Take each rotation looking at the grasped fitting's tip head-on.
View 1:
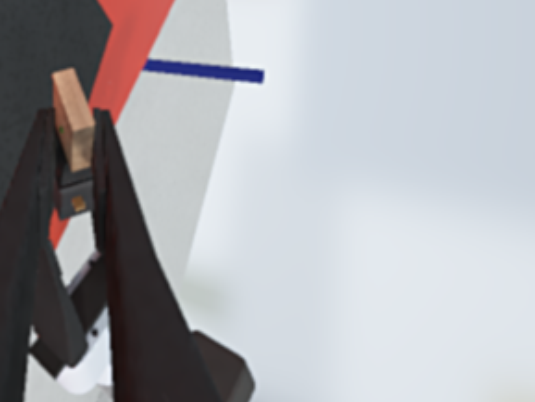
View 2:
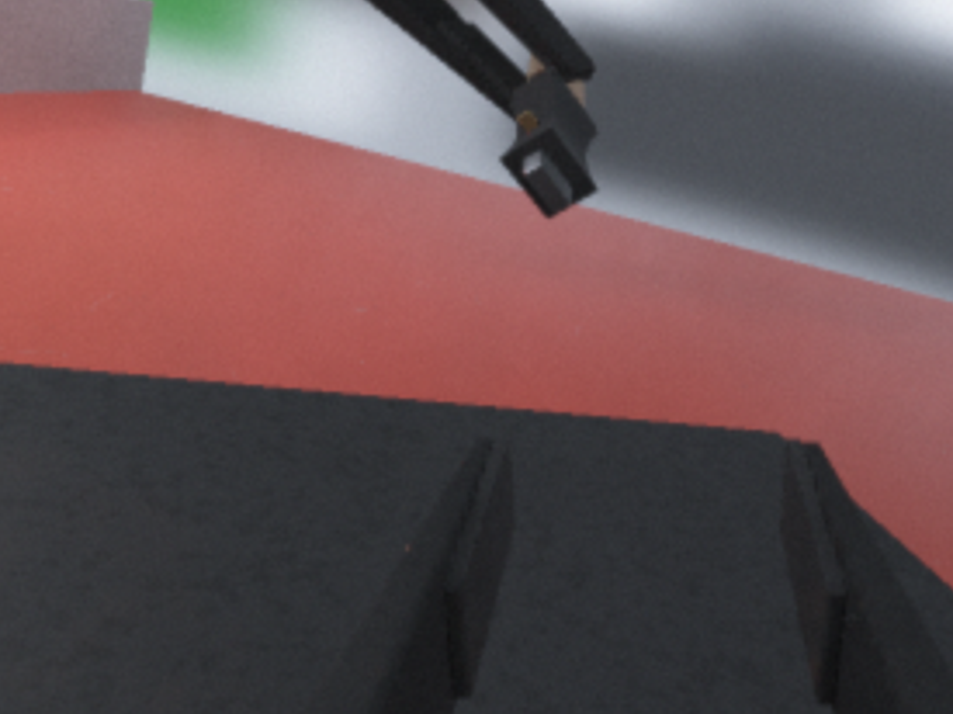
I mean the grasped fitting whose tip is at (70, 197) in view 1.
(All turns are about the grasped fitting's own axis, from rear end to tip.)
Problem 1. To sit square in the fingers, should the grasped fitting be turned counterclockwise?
yes
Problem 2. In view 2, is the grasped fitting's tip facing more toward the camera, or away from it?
toward
